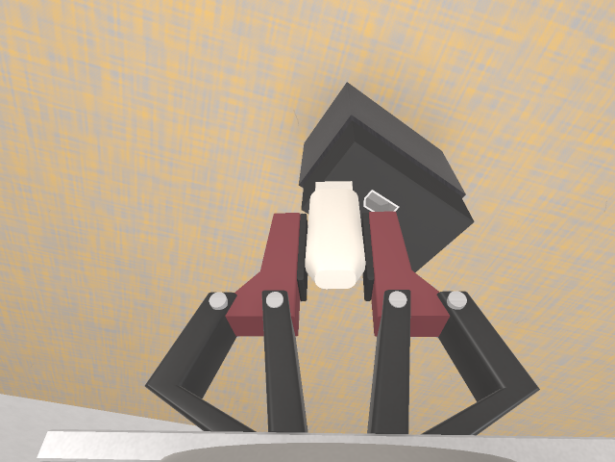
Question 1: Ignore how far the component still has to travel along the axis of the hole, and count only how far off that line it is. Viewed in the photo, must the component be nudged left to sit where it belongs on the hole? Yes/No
No
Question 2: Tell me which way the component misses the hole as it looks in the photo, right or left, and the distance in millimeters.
Left, 18 millimeters
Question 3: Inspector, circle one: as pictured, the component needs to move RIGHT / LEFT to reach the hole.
Right
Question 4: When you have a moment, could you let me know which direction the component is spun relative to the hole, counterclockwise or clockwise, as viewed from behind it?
Counterclockwise
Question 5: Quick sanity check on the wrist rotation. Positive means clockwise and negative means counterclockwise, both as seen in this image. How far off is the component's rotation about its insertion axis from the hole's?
-36°
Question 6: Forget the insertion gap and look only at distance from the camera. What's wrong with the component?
Too close to the camera.
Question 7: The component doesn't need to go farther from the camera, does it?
Yes, it does.
